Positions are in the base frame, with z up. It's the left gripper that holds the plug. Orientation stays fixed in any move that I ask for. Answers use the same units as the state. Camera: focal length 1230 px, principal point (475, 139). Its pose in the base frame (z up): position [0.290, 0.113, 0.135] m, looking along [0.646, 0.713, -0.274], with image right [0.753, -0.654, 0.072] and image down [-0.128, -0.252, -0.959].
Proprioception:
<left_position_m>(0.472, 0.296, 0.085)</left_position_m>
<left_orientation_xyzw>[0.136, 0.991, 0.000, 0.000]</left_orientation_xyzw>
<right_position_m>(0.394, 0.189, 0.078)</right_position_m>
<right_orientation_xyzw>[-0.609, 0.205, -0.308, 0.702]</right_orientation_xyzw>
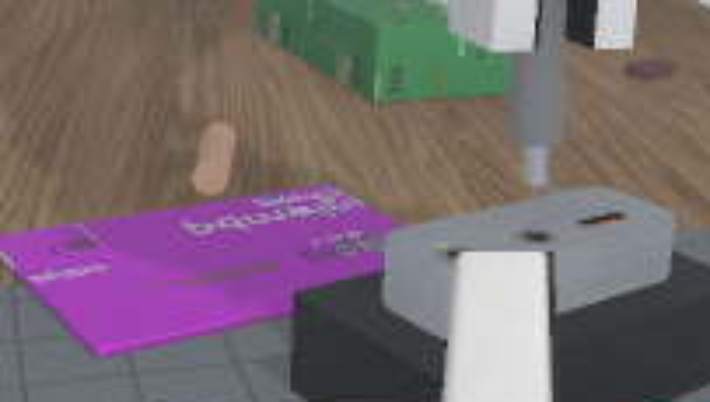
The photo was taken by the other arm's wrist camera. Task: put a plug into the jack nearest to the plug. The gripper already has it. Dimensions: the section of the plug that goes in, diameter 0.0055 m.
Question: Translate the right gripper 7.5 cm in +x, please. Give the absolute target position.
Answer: (0.469, 0.189, 0.078)
